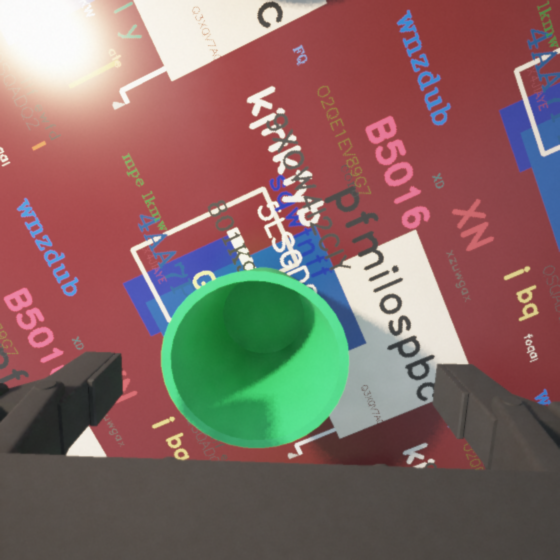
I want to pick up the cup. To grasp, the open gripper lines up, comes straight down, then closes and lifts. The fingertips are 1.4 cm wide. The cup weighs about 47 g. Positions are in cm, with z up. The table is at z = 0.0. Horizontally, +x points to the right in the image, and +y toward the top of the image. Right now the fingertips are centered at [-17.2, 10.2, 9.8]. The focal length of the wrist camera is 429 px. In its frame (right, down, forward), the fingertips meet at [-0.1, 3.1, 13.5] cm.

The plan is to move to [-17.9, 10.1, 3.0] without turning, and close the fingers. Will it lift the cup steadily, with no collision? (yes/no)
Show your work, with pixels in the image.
Open fingertips: [161, 316] and [369, 322]
Their height above the table: 3.0 cm
Way in: clear.
The fingers overlap it by 4.1 cm from their tips.
Width at the pads: 6.8 cm
Once gripped, the pads press on it about 10° from head-on.
Weight: about 47 g
Center of mass: [260, 332], 0.6 cm horizontally from the middle of where it's gripped
The pads can hold that.
Answer: yes

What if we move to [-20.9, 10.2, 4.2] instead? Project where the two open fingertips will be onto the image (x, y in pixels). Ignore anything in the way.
[85, 321] and [306, 328]

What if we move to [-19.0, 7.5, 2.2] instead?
[147, 361] and [342, 368]

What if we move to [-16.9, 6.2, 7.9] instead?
[158, 451] and [417, 460]

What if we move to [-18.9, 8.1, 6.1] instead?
[118, 383] and [357, 391]

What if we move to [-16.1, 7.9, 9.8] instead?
[161, 440] and [463, 450]

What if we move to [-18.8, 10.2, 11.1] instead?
[51, 391] and [394, 402]

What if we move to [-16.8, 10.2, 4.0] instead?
[179, 320] and [398, 327]

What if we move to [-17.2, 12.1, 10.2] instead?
[113, 319] and [443, 330]
